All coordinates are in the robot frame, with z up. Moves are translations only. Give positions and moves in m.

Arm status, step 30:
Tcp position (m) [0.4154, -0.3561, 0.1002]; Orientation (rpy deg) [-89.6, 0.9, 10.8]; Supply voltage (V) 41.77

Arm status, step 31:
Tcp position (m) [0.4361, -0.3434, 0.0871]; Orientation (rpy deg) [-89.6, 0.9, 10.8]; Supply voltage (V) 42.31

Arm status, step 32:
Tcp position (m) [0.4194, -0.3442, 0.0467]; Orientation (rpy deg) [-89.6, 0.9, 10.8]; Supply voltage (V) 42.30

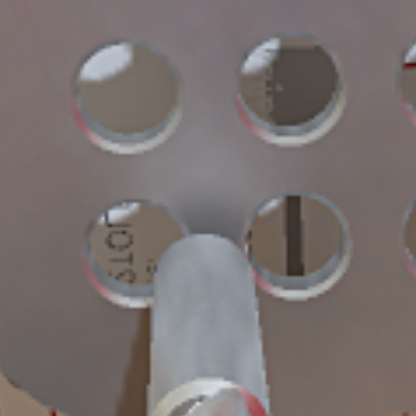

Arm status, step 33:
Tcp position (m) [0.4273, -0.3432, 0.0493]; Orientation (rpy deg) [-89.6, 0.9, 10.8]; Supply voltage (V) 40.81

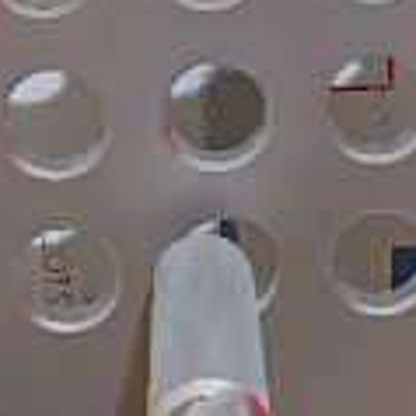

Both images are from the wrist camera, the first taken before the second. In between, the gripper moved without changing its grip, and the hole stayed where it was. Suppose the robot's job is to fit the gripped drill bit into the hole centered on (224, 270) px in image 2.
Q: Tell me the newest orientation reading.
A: [-89.6, 0.9, 10.8]
